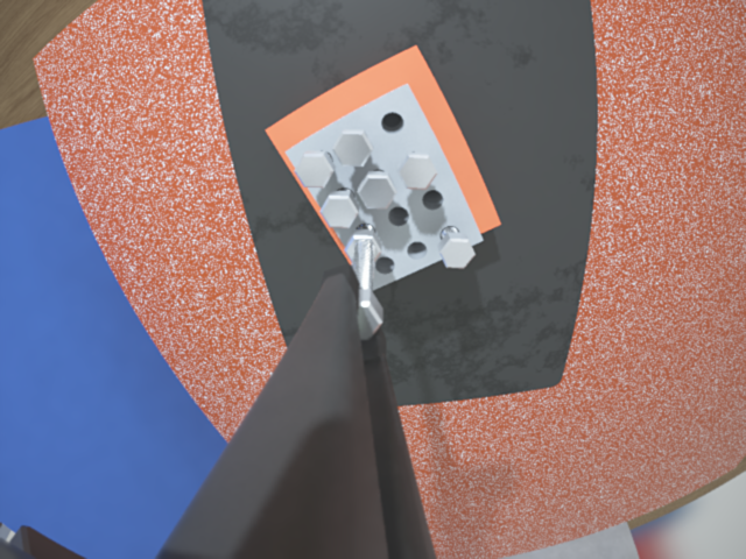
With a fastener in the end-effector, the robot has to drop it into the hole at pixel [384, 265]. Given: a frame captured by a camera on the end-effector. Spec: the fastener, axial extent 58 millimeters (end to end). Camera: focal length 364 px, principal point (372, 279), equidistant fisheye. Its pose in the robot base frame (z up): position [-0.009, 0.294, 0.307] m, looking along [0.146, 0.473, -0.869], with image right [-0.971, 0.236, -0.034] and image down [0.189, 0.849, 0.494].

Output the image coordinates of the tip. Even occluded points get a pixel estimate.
(364, 248)
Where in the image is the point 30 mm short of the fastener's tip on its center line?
(360, 280)
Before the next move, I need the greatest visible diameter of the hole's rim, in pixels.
20 px
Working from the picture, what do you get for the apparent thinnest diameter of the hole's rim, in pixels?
17 px
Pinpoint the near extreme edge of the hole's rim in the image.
(385, 256)
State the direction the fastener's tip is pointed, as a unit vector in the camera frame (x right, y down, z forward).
[0.03, -0.49, 0.87]
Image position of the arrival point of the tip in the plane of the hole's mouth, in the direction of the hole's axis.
(367, 228)
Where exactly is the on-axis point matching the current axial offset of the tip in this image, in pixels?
(384, 289)
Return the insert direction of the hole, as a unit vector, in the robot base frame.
[0.00, 0.00, -1.00]
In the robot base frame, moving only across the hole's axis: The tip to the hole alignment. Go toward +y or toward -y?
+y
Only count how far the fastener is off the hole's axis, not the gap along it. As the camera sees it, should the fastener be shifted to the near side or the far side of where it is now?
the far side
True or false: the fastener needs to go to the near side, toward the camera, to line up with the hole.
False
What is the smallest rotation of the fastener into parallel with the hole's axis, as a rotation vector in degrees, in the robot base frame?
[0, 0, 0]
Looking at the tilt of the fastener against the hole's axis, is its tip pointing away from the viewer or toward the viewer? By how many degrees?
0 degrees
